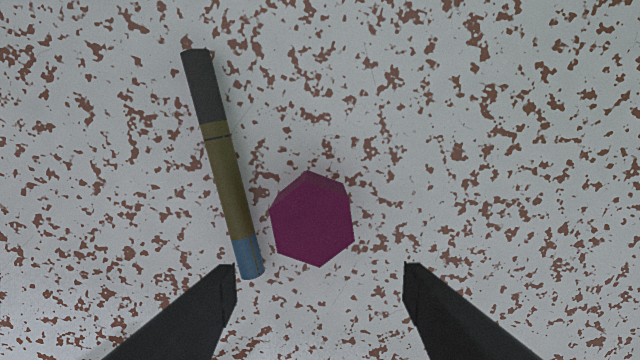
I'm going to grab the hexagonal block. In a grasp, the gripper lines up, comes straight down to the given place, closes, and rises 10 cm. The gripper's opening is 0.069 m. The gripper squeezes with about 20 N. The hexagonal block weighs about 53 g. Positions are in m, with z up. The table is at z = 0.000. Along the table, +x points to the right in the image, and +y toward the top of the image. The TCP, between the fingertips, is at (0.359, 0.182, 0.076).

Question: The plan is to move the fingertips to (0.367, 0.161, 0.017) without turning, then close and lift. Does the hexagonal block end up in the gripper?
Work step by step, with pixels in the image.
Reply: Open fingertips: (275, 262) and (386, 261)
Their height above the table: 0.017 m
Way in: clear.
The fingers overlap it by 0.020 m from their tips.
They only catch its edge, so the first finger pushes it aside.
Answer: No.

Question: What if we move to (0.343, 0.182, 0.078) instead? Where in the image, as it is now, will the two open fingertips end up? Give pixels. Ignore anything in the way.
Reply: (195, 284) and (364, 283)

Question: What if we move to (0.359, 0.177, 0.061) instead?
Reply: (245, 274) and (393, 273)

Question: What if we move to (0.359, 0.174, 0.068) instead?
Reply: (242, 288) and (396, 286)

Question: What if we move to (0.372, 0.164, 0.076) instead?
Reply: (269, 321) and (430, 320)
